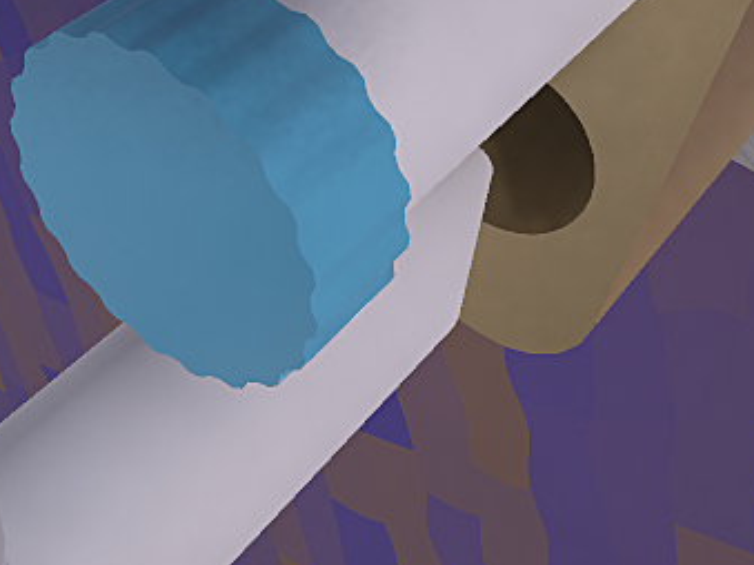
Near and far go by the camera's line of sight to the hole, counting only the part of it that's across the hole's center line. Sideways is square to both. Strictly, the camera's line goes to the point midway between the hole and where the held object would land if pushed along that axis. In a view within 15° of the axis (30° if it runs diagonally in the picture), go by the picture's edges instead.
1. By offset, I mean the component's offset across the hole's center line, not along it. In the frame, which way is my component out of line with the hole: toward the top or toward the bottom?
top
